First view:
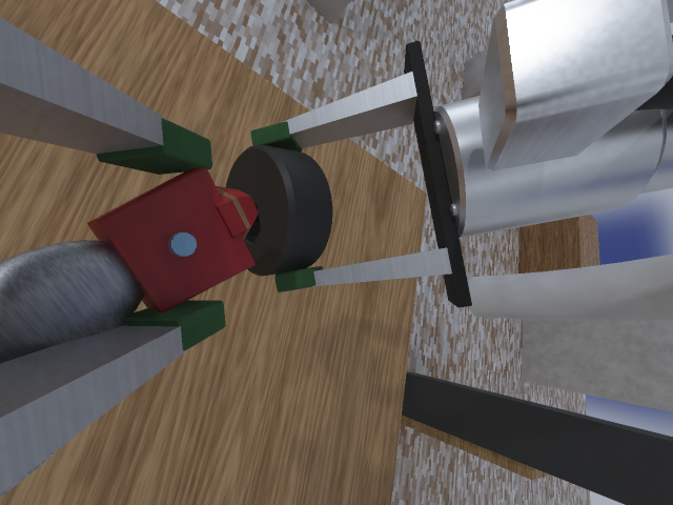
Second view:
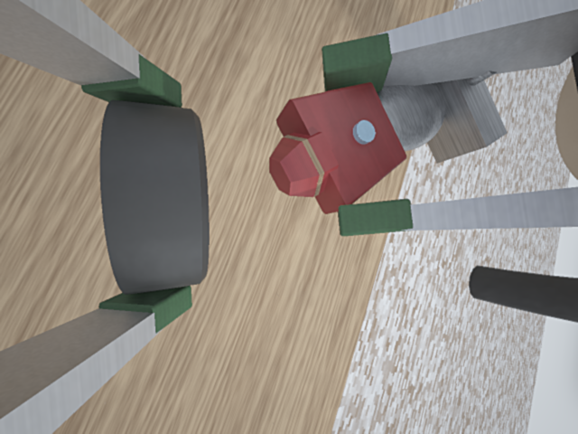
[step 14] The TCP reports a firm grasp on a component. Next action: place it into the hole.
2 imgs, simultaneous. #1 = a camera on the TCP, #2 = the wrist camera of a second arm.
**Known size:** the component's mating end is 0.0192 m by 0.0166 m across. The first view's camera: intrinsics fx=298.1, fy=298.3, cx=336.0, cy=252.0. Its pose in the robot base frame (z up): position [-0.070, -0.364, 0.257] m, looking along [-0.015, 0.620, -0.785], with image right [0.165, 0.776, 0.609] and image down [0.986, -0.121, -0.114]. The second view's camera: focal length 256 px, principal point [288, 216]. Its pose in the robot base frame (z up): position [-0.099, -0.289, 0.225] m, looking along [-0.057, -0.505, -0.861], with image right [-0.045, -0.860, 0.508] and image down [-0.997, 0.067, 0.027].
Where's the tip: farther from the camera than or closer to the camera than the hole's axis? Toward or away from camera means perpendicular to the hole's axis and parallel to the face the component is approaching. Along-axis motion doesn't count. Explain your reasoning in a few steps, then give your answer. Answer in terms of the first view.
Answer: The first view: tip at [246, 206], hole at [248, 222]
The second view: tip at [279, 177], hole at [198, 189]
Let g be the gap along the axis, d the offset away from the first view's camera, and s the offset downward in the first view
s ≈ -6.1 mm
In the first view it looks 0.4 mm out along the axis: 0.87 g + 0.49 d + 0.01 s = 0.4
In the second view it looks 21.5 mm out along the axis: 1.0 g - 0.07 d - 0.02 s = 21.5
Solving: g = 19.1 mm, d = -32.9 mm
Answer: Closer
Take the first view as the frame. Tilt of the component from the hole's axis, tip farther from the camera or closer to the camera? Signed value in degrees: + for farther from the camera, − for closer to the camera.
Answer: 5
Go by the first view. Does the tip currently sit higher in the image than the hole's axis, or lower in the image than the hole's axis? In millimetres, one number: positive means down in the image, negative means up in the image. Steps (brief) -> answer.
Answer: Tip at [246, 206], hole at [248, 222]
Gap along the axis ≈ 19.0 mm
Pushed straight in, it lands at [291, 207]
Its miss has a component of 14.6 px up in the image
Scale that way ≈ 2.39 px/mm
Offset = 14.6 / 2.39 = 6.1 mm
Answer: -6.1
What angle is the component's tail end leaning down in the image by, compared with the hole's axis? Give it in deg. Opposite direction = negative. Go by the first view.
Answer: 25
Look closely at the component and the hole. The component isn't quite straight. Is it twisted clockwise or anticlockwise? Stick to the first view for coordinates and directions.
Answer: clockwise
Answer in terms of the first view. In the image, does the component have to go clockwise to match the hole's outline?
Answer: No.
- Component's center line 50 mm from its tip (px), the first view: [78, 294]
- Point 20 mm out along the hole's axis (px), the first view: [204, 222]
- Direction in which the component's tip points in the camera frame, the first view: [0.57, -0.50, 0.65]
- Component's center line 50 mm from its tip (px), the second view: [398, 117]
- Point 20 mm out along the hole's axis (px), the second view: [250, 188]
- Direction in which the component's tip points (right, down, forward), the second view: [-0.81, 0.47, -0.34]
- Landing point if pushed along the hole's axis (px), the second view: [208, 176]
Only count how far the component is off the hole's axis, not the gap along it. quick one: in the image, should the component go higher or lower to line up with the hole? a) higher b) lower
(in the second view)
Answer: b
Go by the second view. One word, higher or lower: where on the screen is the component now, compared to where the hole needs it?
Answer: higher
